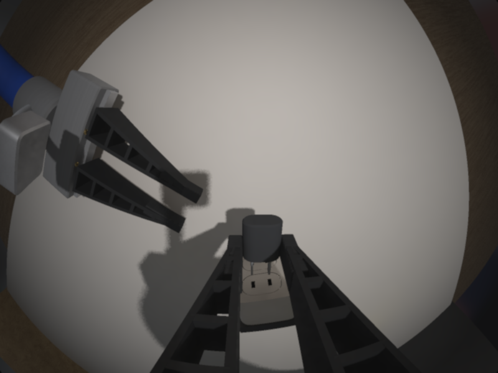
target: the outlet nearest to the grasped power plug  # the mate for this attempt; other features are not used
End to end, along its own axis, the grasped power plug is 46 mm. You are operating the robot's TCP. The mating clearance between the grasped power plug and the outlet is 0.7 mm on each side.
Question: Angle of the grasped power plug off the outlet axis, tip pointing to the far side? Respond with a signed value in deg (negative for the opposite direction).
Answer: 3
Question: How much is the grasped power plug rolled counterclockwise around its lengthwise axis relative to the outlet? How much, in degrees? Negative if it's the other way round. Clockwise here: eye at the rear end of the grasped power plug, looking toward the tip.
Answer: 0
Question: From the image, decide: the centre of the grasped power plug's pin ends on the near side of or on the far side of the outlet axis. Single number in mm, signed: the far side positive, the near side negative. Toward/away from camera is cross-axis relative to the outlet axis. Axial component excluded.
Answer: 3.3
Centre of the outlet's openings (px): x=261, y=283
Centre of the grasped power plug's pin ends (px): x=260, y=272
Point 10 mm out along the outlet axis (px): x=259, y=273
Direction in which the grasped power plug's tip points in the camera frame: [0.00, 0.96, 0.29]
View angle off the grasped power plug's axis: 47°
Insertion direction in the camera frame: [0.17, 0.95, 0.25]
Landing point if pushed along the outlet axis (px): x=261, y=280
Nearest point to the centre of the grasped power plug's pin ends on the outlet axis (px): x=259, y=275
